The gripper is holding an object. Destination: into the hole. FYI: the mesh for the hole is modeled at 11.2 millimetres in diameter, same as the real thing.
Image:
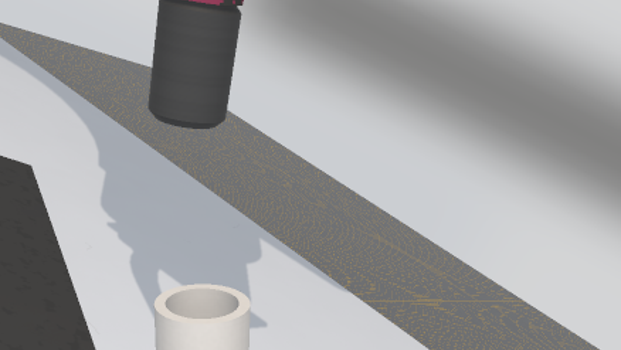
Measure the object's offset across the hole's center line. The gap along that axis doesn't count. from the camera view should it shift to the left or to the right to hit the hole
to the right
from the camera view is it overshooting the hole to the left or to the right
to the left
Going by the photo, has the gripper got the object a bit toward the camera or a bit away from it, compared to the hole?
A bit toward the camera, 1.8 mm.
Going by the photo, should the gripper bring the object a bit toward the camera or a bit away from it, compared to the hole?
A bit away from the camera, 1.8 mm.
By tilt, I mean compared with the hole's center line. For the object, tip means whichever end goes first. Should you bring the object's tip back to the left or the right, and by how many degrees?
The right, 8°
